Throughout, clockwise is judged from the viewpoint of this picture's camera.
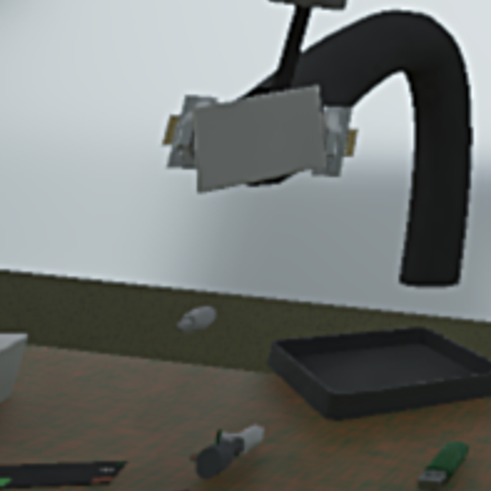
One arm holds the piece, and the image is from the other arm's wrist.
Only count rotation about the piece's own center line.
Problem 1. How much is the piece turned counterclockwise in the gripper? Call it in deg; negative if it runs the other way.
16

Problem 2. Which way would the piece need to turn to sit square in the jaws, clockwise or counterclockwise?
Clockwise
